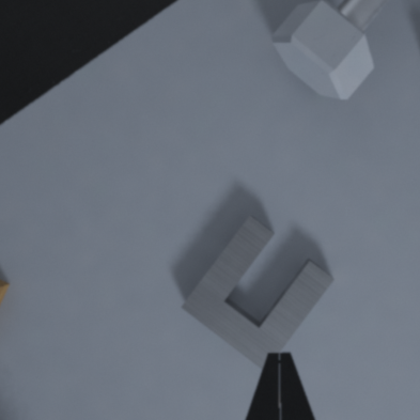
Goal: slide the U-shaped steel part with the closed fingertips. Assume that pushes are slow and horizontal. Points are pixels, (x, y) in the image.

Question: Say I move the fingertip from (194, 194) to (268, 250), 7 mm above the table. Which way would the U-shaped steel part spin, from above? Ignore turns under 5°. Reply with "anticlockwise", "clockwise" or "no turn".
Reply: clockwise
